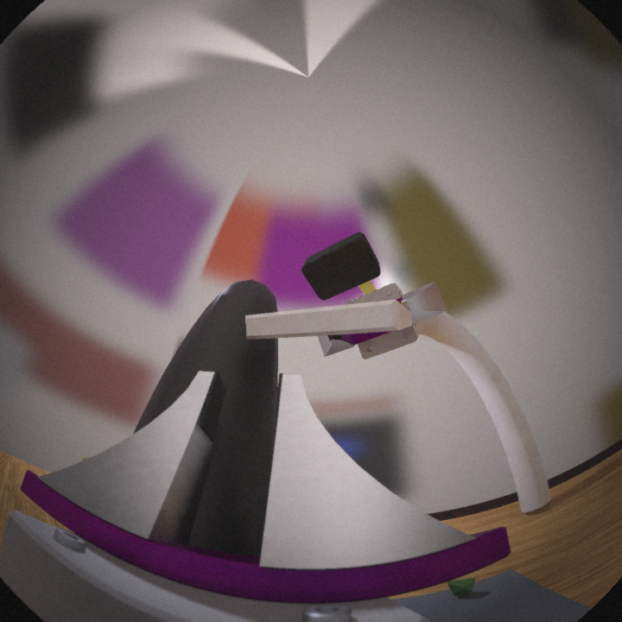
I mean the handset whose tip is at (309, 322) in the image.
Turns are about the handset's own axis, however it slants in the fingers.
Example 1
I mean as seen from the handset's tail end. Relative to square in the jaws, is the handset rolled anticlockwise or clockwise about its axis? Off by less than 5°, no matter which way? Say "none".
Anticlockwise

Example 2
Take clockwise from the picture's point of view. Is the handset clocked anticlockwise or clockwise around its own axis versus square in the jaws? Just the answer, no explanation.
Clockwise

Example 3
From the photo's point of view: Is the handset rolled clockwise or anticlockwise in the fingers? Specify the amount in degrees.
Clockwise, 16°

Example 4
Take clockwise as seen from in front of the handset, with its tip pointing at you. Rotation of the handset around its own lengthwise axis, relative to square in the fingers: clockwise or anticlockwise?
Clockwise
